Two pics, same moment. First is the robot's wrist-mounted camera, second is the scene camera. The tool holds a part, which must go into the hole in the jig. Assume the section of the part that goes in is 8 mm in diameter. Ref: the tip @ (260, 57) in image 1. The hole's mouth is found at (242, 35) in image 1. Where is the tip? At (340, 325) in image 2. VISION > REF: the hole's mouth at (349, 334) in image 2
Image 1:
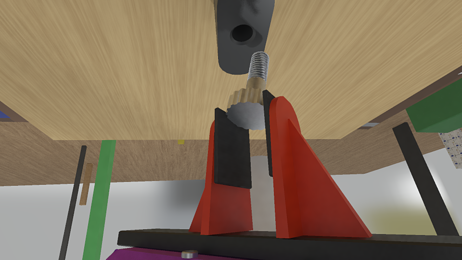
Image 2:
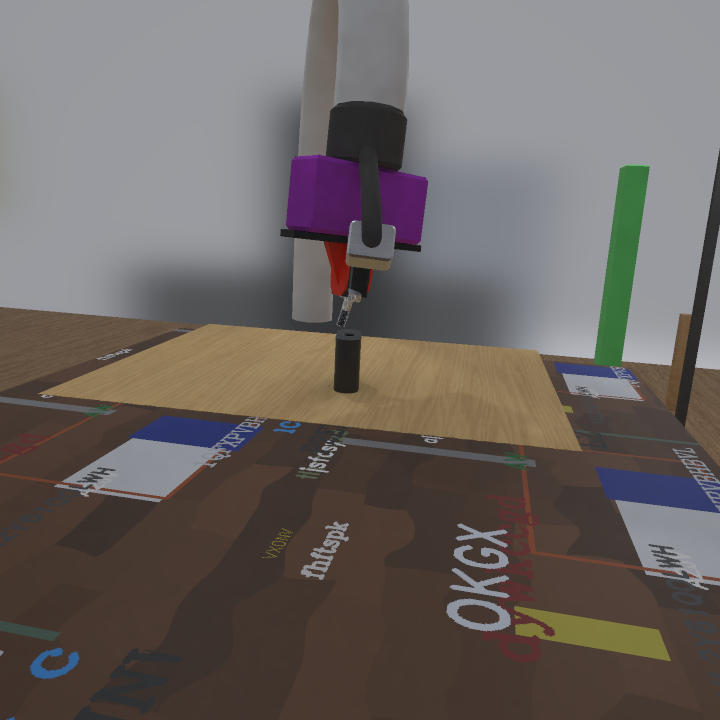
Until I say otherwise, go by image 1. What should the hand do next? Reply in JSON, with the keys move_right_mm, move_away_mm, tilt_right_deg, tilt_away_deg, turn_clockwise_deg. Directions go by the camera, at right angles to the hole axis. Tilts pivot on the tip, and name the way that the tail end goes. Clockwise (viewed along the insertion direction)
{"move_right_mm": -5.9, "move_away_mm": -8.4, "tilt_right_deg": 14, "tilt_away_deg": 7, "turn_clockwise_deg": 0}
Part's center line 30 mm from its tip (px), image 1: (251, 114)
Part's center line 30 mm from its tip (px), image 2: (351, 293)
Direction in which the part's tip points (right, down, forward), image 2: [-0.30, 0.91, 0.29]
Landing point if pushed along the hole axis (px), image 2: (340, 332)
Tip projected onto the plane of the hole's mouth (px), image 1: (258, 46)

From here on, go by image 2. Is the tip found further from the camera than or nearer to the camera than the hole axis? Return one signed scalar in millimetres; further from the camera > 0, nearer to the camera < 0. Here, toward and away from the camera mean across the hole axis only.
7.0

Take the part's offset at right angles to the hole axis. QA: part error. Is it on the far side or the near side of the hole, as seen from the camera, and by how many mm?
Far side, 7.0 mm

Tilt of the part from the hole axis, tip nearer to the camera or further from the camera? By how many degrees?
Further, 4°

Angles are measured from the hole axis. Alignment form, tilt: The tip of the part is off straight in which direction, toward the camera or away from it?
The tip is off straight by 4° away from the camera.
